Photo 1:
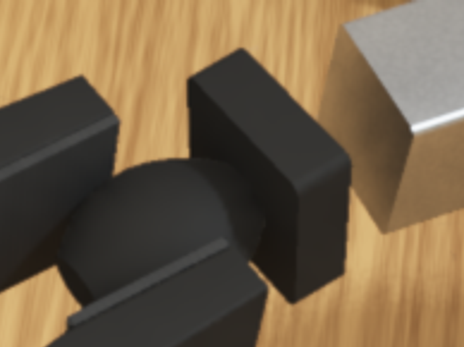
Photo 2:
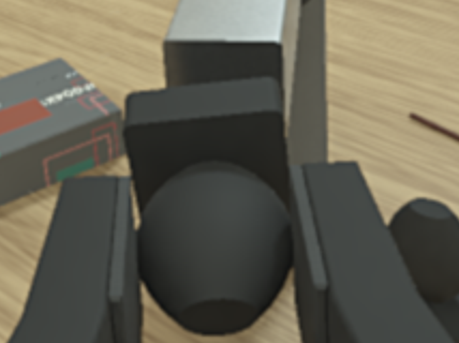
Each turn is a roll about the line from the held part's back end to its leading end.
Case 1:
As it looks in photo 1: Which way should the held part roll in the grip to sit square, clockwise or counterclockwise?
clockwise
